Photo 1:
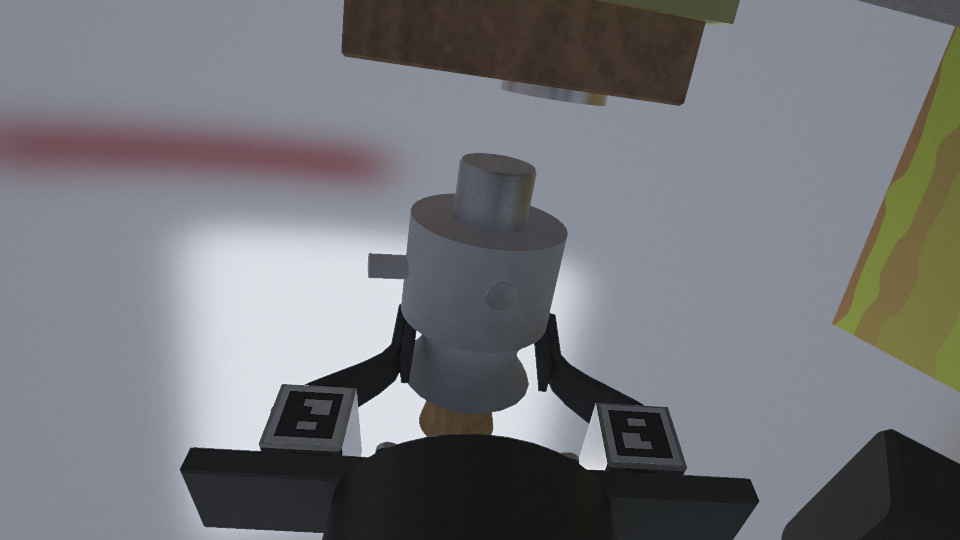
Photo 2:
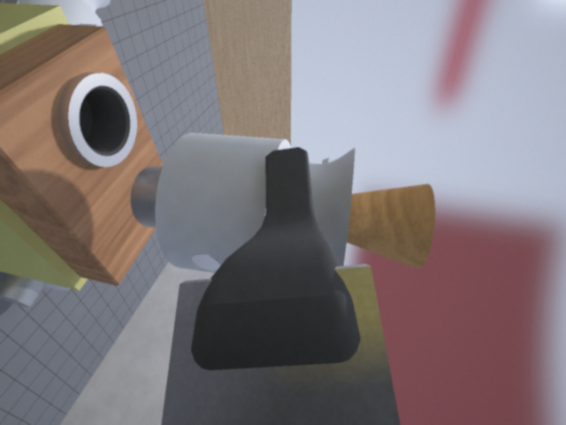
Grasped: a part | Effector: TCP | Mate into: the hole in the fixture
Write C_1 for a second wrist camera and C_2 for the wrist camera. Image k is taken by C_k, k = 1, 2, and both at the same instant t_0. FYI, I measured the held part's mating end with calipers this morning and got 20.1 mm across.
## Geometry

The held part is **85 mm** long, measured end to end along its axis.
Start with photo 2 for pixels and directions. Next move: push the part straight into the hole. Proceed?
No. Tilt the part's tail end 3 degrees toward the bottom of the picture, pivoting on its leading end. Move the part 22 mm toward the top of the picture and 1 mm nearer to the camera. Then slide it straight in.
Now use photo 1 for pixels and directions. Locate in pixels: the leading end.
x=498, y=163
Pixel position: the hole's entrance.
x=552, y=96
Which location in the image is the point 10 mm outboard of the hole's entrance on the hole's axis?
x=546, y=133
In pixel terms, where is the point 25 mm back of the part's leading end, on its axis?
x=484, y=251
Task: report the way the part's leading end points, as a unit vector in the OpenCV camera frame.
[0.15, -0.90, -0.41]
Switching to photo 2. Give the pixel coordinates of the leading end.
x=149, y=196
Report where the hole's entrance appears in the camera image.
x=107, y=121
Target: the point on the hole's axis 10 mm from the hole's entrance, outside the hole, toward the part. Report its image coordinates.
x=134, y=125
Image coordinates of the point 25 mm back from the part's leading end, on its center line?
x=221, y=204
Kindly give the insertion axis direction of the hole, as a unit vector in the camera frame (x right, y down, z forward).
[-0.97, -0.16, 0.20]
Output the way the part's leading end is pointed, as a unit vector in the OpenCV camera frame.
[-0.98, -0.11, 0.17]
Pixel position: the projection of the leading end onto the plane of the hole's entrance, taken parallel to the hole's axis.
x=104, y=188
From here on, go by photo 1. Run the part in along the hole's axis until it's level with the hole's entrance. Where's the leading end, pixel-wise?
x=509, y=93
